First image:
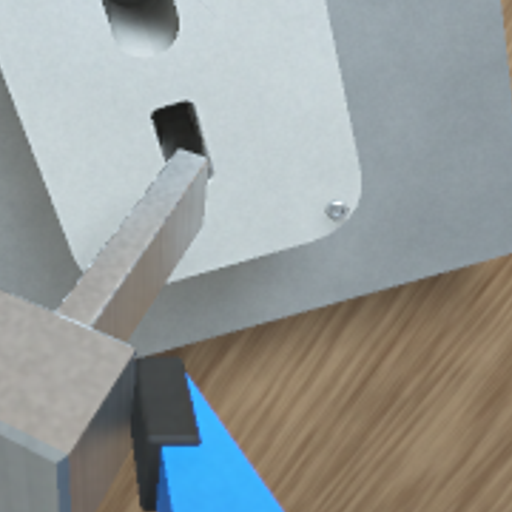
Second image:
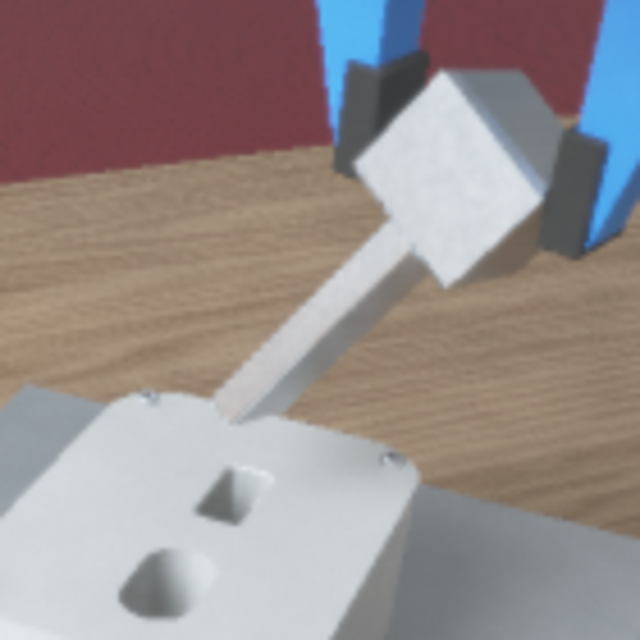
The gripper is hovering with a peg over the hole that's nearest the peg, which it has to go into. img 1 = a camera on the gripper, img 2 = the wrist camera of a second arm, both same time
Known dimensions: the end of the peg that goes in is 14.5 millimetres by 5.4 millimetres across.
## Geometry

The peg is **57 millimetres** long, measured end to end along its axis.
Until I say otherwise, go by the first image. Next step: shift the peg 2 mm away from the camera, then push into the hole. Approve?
Not yet. Tilt the peg's rear end 35 degrees right, pivoting on its tip. Turn it 20 degrees counterclockwise, as seen from its rear end. Then make that move, and slide it straight in.
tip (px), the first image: (191, 186)
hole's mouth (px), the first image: (182, 147)
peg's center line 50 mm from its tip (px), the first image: (23, 427)
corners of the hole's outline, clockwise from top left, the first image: (149, 113), (191, 100), (214, 180), (174, 192)
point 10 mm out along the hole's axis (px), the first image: (191, 174)
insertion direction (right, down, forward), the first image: [-0.04, -0.44, 0.90]
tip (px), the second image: (245, 407)
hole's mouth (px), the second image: (234, 493)
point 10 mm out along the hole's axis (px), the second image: (241, 437)
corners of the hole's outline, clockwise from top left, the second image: (230, 464), (274, 475), (238, 525), (192, 513)
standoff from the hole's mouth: 16 mm
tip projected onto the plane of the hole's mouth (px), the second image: (234, 499)
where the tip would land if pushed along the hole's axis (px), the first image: (177, 140)
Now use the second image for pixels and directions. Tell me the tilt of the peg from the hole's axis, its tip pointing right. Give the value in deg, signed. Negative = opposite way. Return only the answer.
-33
